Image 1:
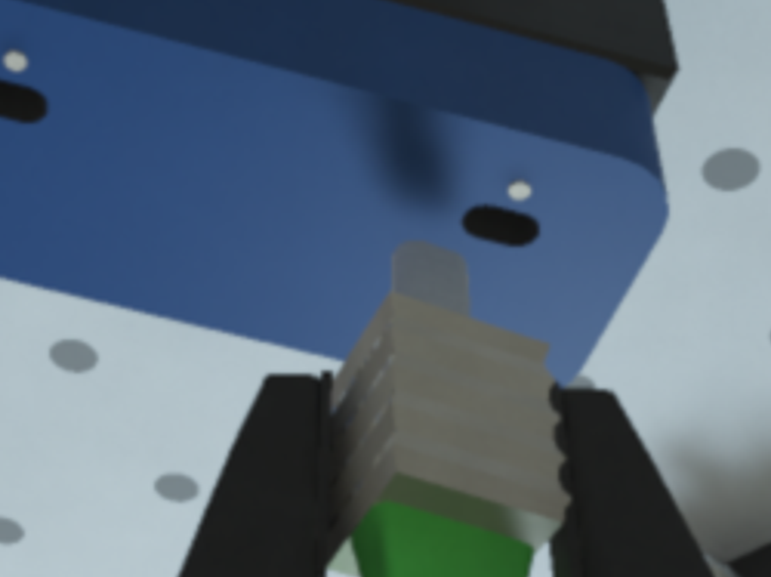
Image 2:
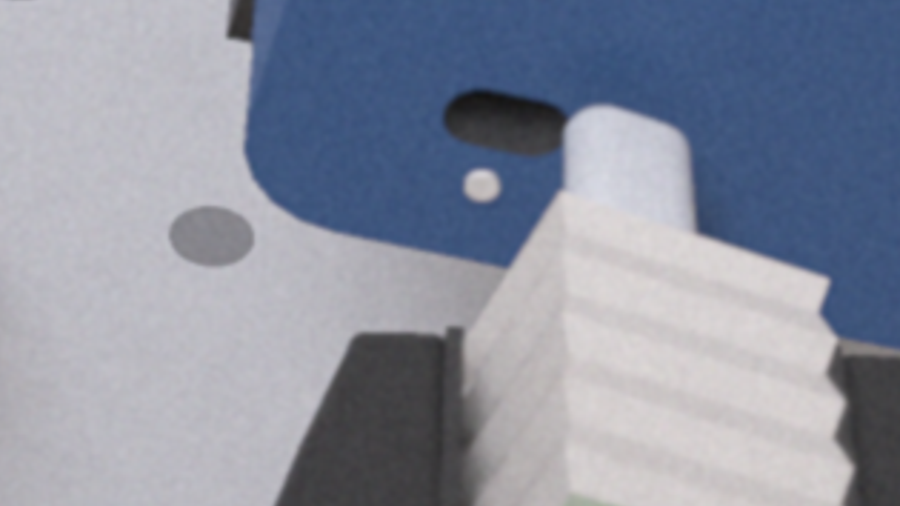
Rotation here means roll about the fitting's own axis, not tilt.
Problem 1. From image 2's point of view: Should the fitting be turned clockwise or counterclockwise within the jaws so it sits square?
Counterclockwise
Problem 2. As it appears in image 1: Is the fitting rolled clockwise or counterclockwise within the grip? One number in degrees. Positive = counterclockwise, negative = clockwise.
-21
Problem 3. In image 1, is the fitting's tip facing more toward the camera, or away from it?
Away
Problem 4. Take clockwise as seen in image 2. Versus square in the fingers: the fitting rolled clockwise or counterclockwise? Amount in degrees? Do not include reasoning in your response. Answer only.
21° clockwise
